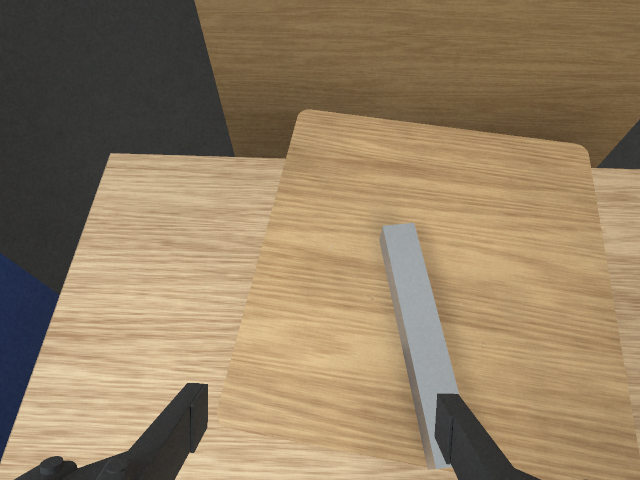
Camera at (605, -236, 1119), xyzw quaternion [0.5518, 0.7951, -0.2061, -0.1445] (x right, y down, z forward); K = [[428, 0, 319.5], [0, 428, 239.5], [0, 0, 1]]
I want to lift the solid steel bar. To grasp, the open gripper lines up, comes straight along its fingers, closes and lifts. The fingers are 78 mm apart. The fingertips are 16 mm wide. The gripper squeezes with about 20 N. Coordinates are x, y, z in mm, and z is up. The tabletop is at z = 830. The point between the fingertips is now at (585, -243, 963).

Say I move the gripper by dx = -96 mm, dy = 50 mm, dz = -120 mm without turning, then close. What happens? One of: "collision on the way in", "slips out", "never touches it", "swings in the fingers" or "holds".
holds

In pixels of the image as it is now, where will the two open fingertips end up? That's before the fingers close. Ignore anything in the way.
(381, 317) and (498, 322)

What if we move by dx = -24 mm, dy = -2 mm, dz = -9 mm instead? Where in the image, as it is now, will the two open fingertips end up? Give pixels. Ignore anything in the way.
(237, 344) and (439, 352)

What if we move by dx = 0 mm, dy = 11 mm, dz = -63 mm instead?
(258, 433) and (425, 441)

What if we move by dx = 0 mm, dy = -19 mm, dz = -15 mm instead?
(172, 392) and (377, 401)

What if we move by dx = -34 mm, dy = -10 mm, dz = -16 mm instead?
(232, 321) and (420, 328)
